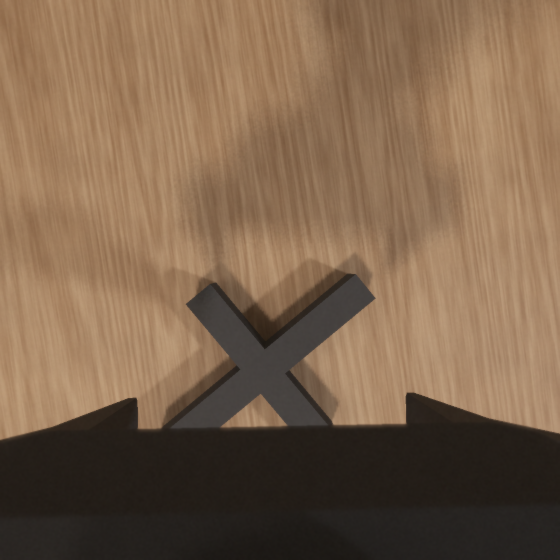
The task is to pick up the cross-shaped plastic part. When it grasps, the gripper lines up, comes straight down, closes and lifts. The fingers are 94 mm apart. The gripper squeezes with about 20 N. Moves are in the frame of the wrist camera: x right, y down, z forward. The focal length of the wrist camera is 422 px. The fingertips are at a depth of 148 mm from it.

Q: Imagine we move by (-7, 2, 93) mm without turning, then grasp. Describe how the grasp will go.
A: It's held firmly, and lifts cleanly.

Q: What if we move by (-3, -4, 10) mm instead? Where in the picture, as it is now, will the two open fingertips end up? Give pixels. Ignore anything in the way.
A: (137, 400) and (388, 395)

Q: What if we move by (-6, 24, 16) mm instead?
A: (135, 466) and (377, 461)

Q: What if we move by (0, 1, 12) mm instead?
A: (148, 411) and (396, 406)

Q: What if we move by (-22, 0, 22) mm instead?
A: (101, 401) and (335, 396)
